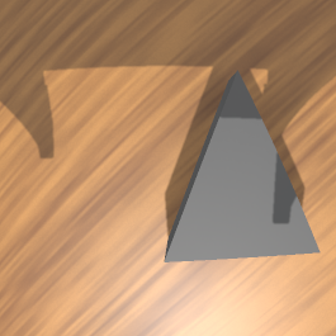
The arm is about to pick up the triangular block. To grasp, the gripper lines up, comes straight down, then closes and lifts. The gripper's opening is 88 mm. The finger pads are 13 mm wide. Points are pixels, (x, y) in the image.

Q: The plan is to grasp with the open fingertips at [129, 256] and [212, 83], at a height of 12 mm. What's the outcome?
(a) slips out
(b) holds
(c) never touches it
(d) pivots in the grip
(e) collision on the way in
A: e
